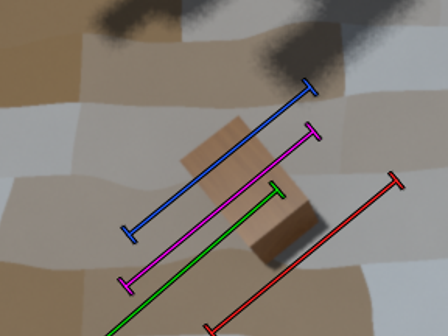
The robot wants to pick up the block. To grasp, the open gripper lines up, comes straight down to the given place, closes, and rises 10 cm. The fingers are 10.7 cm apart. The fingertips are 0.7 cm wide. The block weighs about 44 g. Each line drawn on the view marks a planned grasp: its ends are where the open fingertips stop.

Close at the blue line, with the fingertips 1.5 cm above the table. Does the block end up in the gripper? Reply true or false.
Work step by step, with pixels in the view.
Open fingertips: [129, 234] and [310, 87]
Way in: clear.
The fingers overlap it by 3.2 cm from their tips.
Width at the pads: 3.1 cm
Once gripped, the pads press on it head-on.
Weight: about 44 g
Center of mass: [252, 192], 2.4 cm horizontally from the middle of where it's gripped
The pads can hold that.
Answer: true
